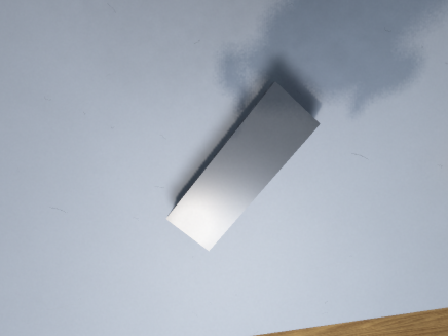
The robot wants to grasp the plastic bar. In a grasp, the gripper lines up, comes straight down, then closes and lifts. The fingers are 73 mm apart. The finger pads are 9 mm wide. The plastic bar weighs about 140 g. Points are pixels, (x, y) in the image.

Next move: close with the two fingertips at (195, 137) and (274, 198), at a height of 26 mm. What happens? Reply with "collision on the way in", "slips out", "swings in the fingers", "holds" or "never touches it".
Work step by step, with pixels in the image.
Way in: clear.
The fingers overlap it by 3 mm from their tips.
Width at the pads: 41 mm
Once gripped, the pads press on it head-on.
Weight: about 140 g
Center of mass: (239, 169), 1 mm horizontally from the middle of where it's gripped
The pads can hold that.
Answer: holds
